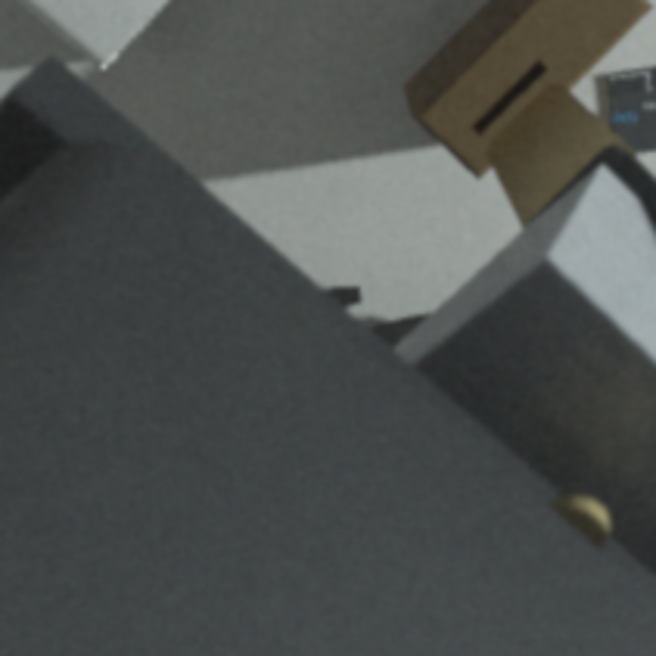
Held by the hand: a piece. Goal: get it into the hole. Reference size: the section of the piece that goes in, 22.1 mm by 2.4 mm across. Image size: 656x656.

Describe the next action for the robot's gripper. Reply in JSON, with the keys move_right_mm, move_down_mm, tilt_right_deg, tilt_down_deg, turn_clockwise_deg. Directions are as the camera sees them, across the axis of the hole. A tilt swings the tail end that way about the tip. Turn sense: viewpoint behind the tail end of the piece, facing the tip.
{"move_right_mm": 0.1, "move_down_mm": 0.0, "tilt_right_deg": 0, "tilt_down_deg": 0, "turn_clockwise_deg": 0}
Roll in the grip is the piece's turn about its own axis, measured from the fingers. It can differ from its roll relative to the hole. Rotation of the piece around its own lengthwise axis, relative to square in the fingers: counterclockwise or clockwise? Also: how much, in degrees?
0°
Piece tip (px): (520, 114)
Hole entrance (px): (509, 98)
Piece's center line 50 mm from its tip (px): (560, 167)
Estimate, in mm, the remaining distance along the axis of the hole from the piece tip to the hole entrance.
Unclear from nearly end-on: about 7 to 36 mm. A side view would help.
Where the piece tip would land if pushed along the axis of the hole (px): (508, 98)
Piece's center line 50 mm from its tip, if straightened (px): (559, 167)
